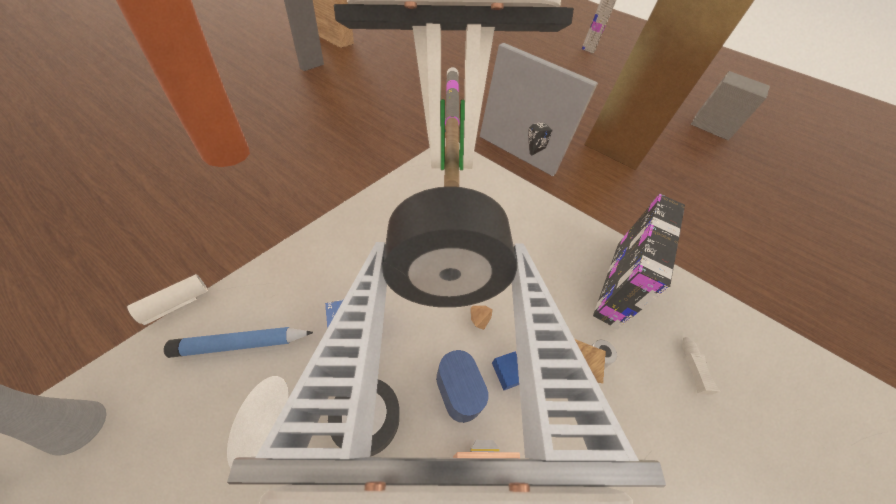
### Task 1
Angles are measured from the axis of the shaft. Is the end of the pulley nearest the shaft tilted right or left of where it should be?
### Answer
left
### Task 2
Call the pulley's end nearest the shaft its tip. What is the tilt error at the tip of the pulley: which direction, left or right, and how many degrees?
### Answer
Left, 2°
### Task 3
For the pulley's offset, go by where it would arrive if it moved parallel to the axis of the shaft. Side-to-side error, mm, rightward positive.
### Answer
-1.1 mm
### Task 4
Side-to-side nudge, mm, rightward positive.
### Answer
1.1 mm
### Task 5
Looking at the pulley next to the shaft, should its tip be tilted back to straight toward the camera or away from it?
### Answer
Its tip should be tilted back away from the camera.
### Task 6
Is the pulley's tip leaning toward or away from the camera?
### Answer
It's leaning toward the camera.
